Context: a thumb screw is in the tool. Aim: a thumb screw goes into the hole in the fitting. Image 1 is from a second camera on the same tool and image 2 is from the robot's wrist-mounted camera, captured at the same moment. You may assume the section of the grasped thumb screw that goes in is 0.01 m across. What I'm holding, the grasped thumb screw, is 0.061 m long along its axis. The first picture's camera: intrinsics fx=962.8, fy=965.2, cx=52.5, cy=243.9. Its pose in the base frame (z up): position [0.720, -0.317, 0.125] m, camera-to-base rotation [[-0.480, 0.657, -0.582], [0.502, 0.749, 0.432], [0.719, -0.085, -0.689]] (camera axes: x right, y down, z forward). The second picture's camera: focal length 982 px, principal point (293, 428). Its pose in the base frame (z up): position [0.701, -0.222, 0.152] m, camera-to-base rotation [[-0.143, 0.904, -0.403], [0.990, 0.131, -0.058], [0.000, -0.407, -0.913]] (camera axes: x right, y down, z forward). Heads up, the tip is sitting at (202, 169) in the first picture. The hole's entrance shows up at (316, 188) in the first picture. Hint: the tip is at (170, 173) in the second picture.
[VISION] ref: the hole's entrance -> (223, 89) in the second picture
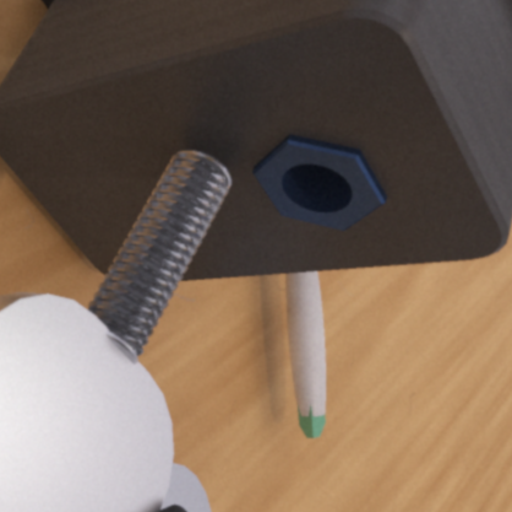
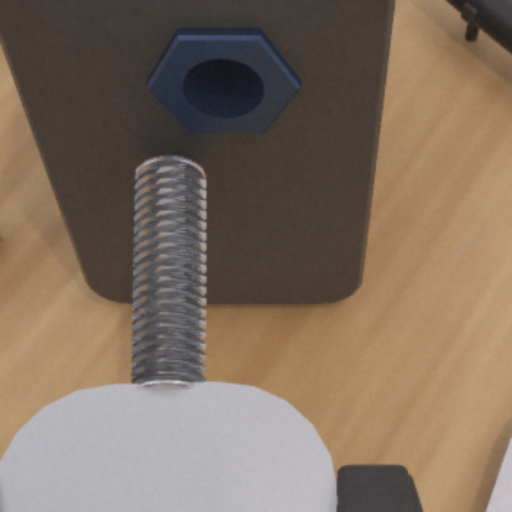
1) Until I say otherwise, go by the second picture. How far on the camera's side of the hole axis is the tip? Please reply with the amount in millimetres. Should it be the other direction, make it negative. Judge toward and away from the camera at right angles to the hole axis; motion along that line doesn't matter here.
-15.6

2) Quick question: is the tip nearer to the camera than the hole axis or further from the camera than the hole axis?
further

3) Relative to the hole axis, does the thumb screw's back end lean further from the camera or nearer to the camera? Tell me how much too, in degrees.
further, 7°

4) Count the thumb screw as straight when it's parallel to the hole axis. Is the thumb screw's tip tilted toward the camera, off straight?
Yes.

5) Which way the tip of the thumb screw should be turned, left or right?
It should be turned to the right.

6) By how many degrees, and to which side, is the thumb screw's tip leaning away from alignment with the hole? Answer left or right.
2 degrees, left
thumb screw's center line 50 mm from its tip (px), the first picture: (43, 458)
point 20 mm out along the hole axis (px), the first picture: (277, 297)
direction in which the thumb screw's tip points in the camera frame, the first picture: [0.48, -0.78, 0.41]
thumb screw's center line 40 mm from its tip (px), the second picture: (167, 452)
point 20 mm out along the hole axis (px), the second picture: (218, 222)
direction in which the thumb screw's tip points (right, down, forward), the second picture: [-0.03, -0.96, 0.29]
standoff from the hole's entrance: 1.2 mm
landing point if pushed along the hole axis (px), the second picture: (171, 166)
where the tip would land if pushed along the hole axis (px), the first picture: (205, 164)
